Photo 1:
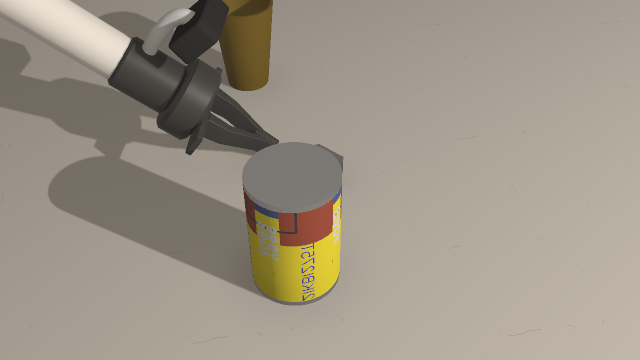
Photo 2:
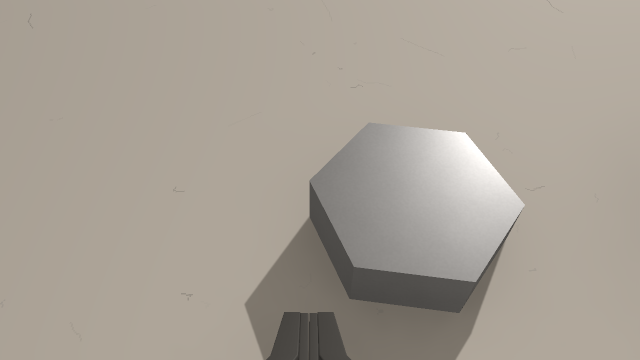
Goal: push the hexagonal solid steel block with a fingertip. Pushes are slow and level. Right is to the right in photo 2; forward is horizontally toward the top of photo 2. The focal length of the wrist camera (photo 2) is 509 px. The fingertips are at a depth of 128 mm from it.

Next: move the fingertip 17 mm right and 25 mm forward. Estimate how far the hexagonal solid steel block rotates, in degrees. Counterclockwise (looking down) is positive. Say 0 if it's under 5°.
0

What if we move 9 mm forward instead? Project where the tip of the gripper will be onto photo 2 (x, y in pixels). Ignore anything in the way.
(309, 308)
